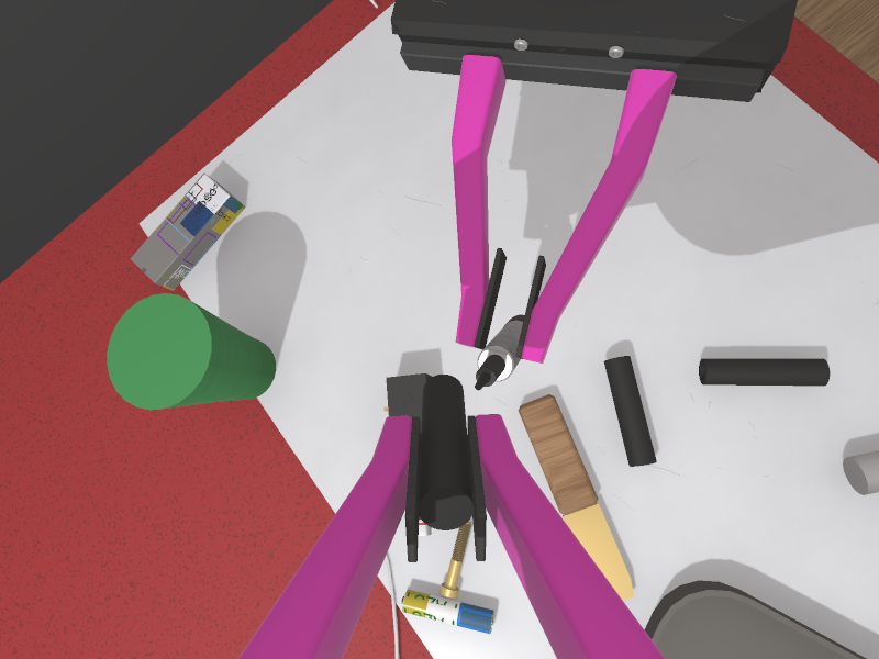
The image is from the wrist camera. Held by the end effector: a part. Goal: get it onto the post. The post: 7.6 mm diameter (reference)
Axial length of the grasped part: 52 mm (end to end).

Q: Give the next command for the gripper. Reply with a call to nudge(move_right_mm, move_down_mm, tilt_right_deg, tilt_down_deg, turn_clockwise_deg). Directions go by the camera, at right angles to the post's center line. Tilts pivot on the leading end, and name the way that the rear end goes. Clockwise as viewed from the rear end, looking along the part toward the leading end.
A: nudge(9.5, -0.3, -18, -11, 0)
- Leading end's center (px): x=443, y=391
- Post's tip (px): x=478, y=386
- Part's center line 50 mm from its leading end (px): x=445, y=503
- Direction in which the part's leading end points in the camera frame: [0.00, -0.42, 0.91]
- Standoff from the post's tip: 6.9 mm
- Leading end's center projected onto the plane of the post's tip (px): x=449, y=384
